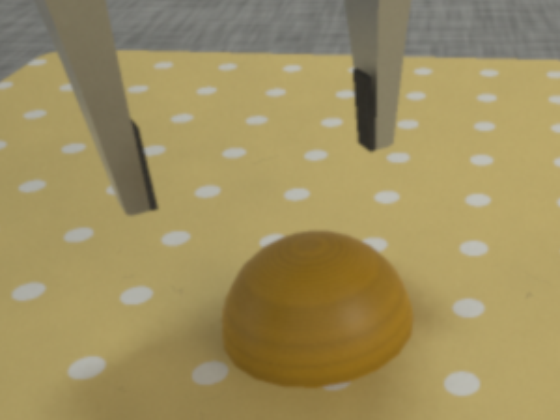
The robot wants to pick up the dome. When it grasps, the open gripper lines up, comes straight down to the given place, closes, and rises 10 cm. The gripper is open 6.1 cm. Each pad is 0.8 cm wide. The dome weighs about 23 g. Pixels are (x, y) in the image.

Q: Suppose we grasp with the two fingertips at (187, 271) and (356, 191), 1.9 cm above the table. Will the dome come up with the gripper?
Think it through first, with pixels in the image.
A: Way in: clear.
Between the pads: nothing. They close 0.2 cm to the side of it.
Answer: No
